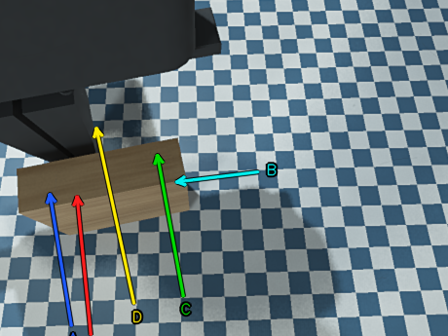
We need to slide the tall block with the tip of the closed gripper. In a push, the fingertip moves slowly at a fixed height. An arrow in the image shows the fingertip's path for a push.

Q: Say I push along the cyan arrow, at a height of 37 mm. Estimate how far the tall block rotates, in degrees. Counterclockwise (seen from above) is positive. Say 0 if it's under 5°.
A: 0
